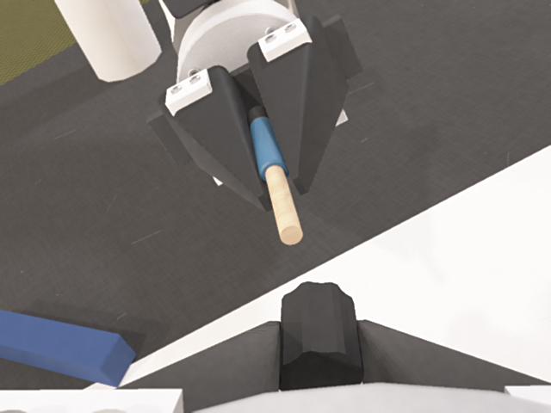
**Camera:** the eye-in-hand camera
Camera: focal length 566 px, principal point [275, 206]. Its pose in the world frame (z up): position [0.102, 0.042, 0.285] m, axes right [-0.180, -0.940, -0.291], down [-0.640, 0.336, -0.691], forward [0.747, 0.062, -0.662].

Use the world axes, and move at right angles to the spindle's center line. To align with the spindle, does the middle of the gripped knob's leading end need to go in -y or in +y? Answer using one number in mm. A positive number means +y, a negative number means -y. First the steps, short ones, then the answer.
Move right ≈ -1.1 mm, along [-0.02, -1.00, -0.08]
Move away from the camera ≈ -3.3 mm, along [-0.17, 0.09, -0.98]
y: -1.1 × -1.0 + -3.3 × 0.09 = 0.8 mm
Answer: 0.8
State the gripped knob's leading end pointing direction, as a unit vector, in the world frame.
[0.97, -0.14, -0.21]
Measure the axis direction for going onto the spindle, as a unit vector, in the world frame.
[0.98, 0.00, -0.17]
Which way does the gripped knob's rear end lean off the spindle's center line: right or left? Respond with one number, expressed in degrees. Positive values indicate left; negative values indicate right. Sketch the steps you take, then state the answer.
Leading end at [316, 308]
10 mm back along its center line: [318, 343]
If it were straight, that would be at [326, 342]
The difference has a component of 7.5 px left
At about 5.17 px/mm, that's 7.5 / 5.17 = 1.5 mm
Its rear end leans asin(1.5 / 10) = 9° that way, so its leading end points right
Answer: 9
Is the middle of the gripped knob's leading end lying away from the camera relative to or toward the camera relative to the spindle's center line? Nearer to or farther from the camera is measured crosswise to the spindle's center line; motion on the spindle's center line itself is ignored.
away
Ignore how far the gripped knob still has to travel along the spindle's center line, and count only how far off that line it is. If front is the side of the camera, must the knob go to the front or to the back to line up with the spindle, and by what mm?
To the front, 3.3 mm.
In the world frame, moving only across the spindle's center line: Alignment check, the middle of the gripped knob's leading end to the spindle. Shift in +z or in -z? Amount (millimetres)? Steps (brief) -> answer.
Move right ≈ -1.1 mm, along [-0.02, -1.00, -0.08]
Move away from the camera ≈ -3.3 mm, along [-0.17, 0.09, -0.98]
z: -1.1 × -0.08 + -3.3 × -0.98 = 3.3 mm
Answer: +z, 3.3 mm
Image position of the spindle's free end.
[291, 235]
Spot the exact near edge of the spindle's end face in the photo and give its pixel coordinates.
[288, 226]
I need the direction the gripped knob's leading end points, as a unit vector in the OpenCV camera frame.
[0.02, -0.52, 0.85]
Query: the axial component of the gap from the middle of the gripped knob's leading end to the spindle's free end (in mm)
23.4 mm
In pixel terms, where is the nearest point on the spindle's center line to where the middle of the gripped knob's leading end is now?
[308, 298]
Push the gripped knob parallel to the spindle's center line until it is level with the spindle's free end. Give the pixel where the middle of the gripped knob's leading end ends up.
[298, 244]
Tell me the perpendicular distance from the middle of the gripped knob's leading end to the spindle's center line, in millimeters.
3.5 mm
